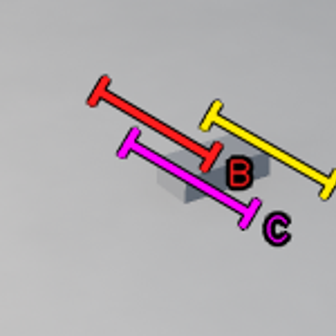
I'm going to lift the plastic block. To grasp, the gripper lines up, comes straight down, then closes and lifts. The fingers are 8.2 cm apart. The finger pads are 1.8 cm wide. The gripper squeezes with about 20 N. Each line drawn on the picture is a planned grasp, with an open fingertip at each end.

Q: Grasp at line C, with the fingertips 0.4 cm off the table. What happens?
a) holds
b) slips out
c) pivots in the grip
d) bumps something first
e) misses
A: a
